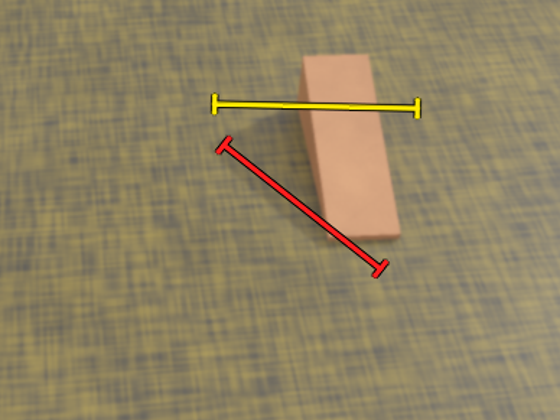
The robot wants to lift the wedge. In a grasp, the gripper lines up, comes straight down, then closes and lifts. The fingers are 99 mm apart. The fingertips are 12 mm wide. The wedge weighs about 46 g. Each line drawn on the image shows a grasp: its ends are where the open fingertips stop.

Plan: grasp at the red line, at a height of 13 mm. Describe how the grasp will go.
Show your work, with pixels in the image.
Open fingertips: [223, 145] and [380, 268]
Way in: clear.
Between the pads: nothing. They close 10 mm short of it.
Answer: The fingers miss it, and close on air.
